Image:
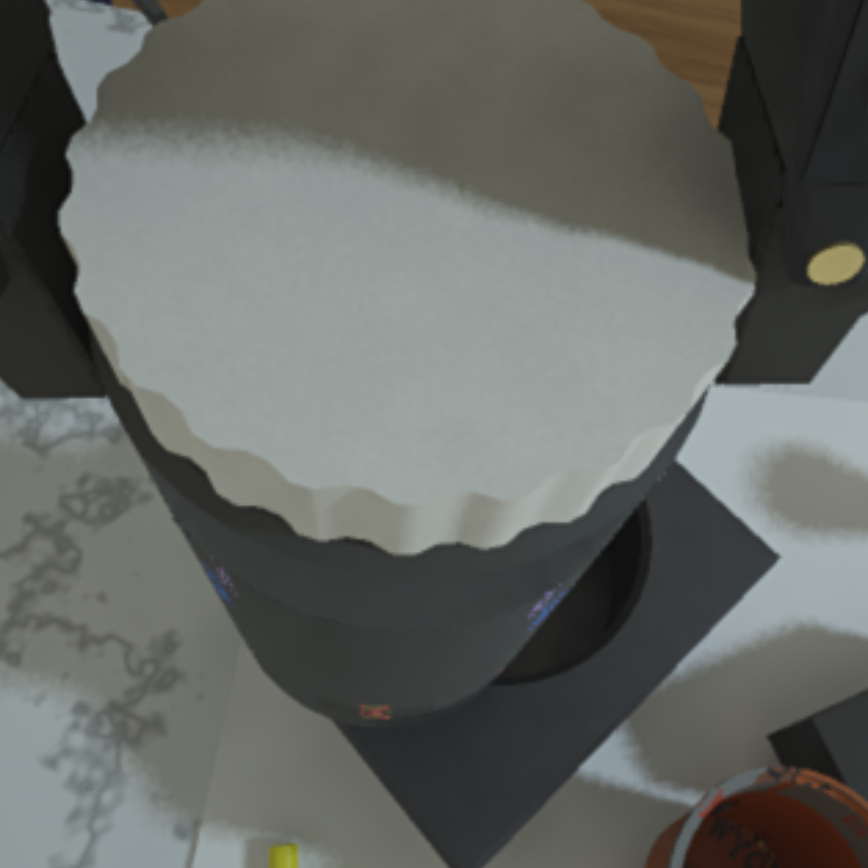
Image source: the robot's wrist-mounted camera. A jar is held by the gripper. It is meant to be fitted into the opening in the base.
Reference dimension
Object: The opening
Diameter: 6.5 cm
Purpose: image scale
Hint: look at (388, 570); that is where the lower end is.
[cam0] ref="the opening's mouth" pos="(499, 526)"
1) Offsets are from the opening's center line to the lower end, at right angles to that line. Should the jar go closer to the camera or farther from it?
Farther
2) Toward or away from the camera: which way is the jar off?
Toward the camera
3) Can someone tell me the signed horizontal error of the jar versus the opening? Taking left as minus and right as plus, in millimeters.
-25 mm
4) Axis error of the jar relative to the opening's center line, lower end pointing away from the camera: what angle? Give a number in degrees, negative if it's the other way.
0
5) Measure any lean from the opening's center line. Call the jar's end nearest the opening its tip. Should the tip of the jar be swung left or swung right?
It should be swung right.
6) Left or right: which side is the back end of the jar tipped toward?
Right
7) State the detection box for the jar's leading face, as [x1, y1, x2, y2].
[244, 443, 524, 717]
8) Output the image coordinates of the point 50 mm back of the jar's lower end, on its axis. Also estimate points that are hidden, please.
(396, 485)
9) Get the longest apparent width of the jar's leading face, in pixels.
282 px
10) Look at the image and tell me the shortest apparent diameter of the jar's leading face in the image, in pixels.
273 px
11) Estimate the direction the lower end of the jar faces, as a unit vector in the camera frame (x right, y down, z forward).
[-0.14, 0.45, 0.88]
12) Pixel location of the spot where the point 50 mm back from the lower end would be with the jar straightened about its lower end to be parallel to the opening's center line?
(367, 484)
